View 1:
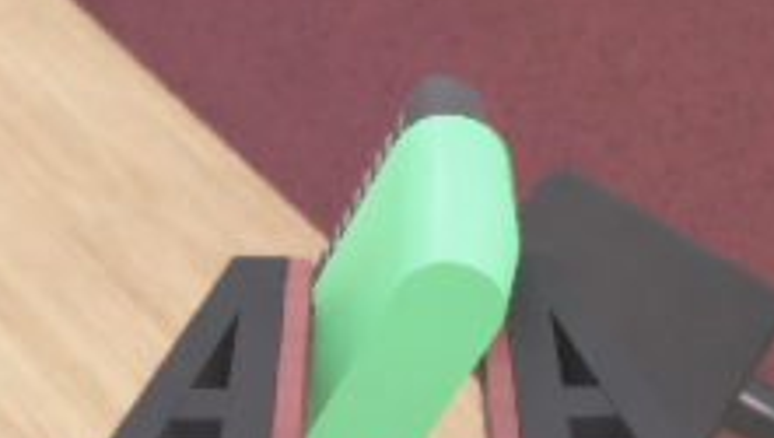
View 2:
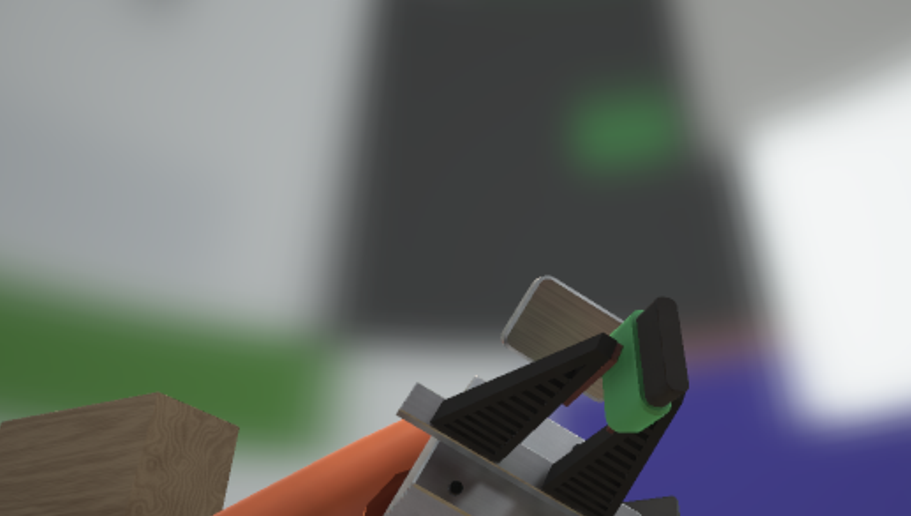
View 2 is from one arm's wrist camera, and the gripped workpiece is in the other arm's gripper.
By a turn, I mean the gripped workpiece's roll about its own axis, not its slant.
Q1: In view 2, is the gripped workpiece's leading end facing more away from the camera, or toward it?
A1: Toward
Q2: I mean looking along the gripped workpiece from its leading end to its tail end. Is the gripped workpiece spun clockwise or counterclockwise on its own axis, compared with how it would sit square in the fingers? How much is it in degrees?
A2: 27° counterclockwise
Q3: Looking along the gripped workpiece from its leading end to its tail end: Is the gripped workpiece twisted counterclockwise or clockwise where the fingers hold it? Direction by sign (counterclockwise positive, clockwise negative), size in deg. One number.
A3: 27
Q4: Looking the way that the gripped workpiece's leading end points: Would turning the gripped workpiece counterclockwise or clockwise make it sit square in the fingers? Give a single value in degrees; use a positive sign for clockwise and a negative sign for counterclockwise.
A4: -27
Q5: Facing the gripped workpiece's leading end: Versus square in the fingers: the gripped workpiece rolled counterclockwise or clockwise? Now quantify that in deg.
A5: 27° counterclockwise
